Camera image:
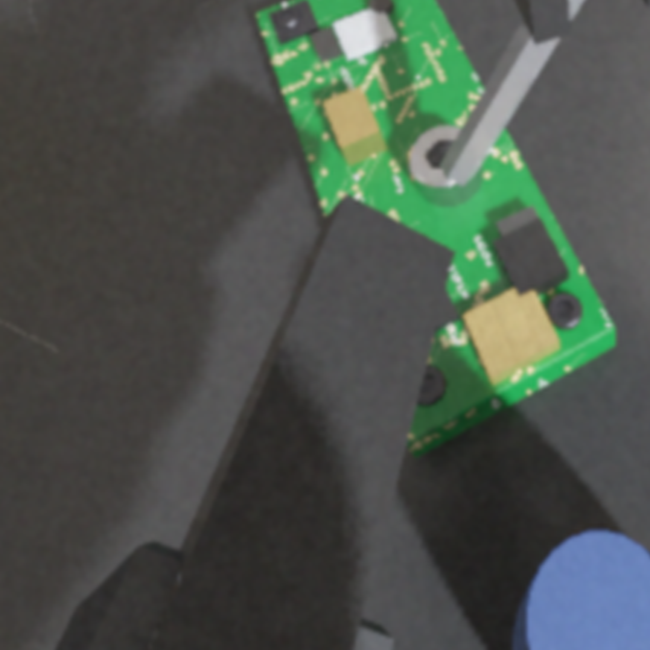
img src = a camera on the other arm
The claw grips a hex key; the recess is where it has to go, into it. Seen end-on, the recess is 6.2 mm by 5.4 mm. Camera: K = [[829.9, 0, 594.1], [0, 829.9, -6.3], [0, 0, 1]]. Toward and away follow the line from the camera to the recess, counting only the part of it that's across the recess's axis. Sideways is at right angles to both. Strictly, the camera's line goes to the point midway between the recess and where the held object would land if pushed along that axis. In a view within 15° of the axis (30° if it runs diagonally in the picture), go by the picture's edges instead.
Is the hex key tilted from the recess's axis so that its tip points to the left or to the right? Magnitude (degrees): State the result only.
27° left
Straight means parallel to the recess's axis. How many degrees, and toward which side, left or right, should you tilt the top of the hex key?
27 degrees, left
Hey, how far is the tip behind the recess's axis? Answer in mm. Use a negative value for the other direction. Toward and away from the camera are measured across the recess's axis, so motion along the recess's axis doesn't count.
-7.3
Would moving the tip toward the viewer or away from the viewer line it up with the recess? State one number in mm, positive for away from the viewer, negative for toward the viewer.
7.3
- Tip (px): (456, 171)
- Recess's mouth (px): (443, 153)
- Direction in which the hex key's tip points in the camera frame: [-0.43, 0.68, 0.60]
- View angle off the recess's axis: 33°
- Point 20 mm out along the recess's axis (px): (421, 82)
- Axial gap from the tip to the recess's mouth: 5.5 mm
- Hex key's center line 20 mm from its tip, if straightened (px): (434, 97)
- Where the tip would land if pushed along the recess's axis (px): (461, 188)
